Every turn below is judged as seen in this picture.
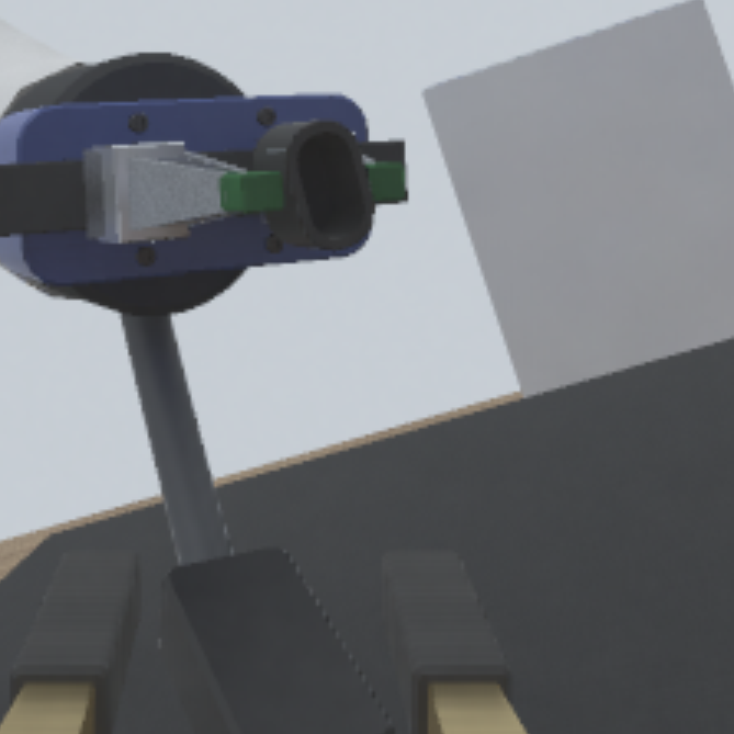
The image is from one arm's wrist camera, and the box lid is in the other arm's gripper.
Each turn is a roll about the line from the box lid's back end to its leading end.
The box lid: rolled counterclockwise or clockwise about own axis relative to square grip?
counterclockwise
